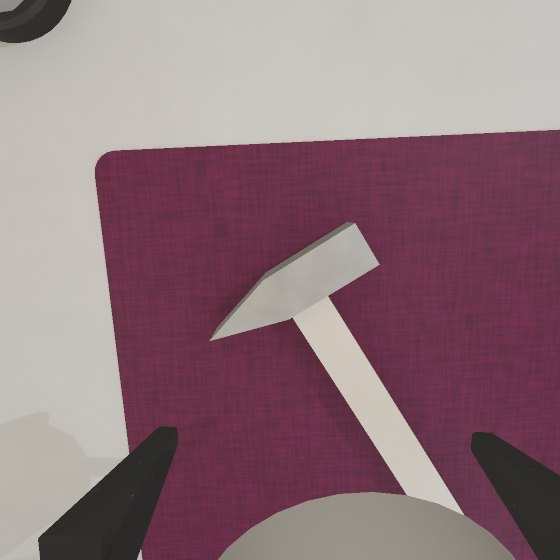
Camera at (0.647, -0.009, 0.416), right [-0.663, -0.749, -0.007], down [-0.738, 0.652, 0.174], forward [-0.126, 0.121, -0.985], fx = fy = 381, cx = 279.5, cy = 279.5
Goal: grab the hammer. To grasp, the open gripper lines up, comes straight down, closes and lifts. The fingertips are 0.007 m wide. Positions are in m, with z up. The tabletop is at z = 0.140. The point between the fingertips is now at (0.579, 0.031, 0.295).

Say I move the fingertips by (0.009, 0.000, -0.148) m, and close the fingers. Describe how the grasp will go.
It slips out of the fingers as they lift.
